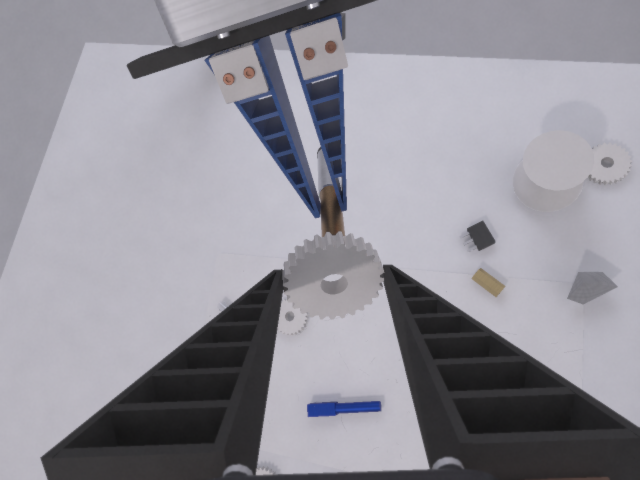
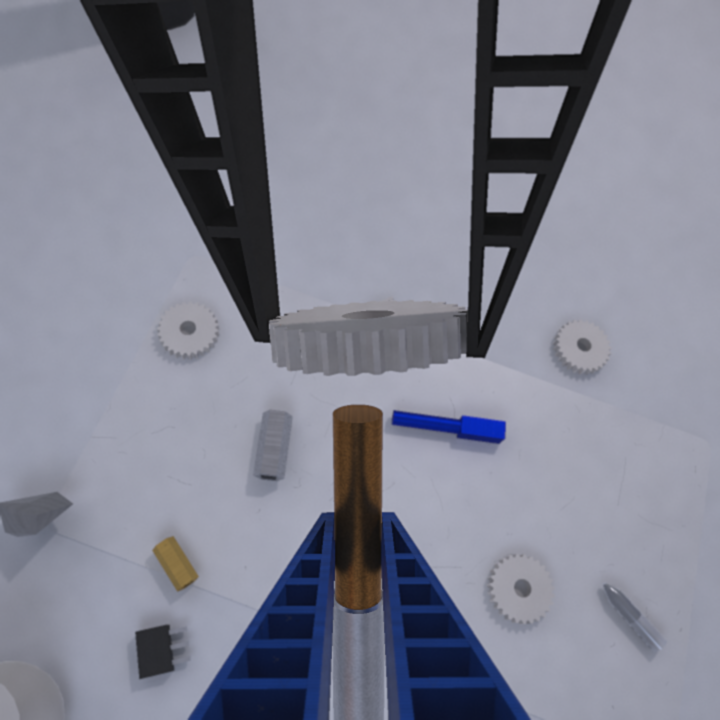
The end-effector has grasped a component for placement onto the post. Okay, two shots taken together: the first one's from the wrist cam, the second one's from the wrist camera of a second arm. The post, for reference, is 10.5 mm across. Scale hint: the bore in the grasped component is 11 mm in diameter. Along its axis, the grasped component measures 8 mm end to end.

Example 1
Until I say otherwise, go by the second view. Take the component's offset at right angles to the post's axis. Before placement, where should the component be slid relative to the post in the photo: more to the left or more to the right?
It should be slid more to the left.

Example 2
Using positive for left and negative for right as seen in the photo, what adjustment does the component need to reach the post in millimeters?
+3 mm

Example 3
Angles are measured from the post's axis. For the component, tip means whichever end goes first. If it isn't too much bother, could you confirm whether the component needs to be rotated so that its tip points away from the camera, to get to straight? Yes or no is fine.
Yes

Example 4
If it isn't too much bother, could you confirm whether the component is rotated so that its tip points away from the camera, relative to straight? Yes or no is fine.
No

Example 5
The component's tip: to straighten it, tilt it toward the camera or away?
Away, by 4°.

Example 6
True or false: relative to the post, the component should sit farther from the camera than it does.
False

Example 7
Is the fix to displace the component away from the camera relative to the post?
No

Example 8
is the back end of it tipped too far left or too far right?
left

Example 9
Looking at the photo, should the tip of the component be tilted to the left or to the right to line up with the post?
To the left.

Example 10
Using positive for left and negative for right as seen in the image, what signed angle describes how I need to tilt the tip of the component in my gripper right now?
4°
